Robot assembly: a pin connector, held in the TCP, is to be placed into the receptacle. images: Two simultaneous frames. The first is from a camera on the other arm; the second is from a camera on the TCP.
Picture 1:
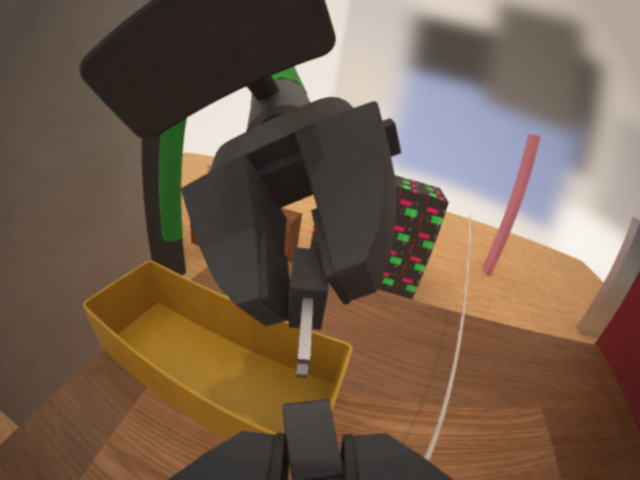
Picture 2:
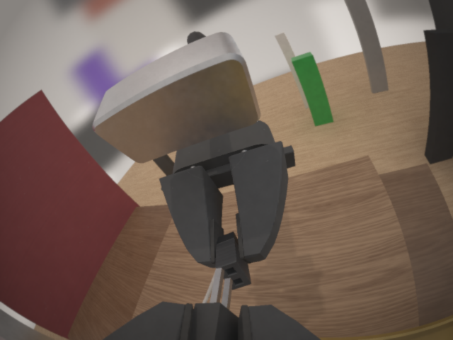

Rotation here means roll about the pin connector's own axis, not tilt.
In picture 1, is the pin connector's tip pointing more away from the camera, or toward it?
Toward

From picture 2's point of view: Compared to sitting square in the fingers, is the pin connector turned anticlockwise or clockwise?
Anticlockwise

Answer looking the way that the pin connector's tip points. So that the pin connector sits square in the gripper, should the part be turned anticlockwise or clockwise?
Clockwise
